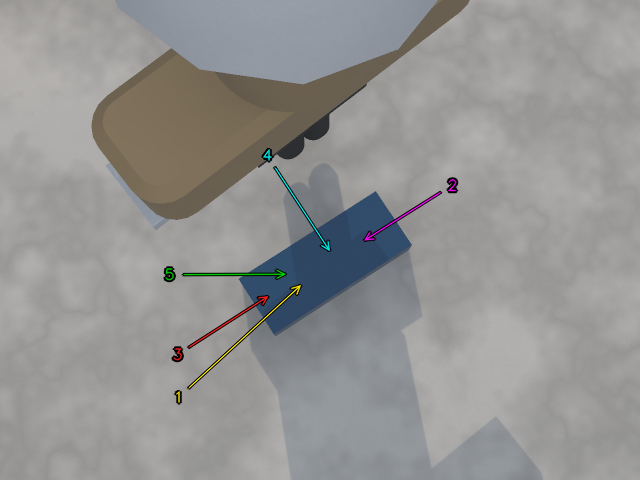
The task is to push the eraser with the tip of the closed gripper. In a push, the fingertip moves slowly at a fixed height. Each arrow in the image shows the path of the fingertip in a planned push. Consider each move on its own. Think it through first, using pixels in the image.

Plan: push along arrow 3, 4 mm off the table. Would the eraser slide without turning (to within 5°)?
Center of mass: (325, 264)
Path: (189, 347) to (267, 296)
Looking along the push, its line passes 2 mm left of the center of mass.
That leaves almost no lever to turn it.
Answer: Yes.

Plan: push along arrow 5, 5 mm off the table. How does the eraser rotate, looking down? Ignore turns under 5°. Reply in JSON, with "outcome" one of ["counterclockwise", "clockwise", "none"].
Center of mass: (325, 264)
Path: (183, 274) to (284, 274)
Looking along the push, its line passes 3 mm right of the center of mass.
The fingertip meets that side 34° from head-on, so it slides along it, and the force ends up right of the center of mass.
That turns it counterclockwise.
Answer: {"outcome": "counterclockwise"}
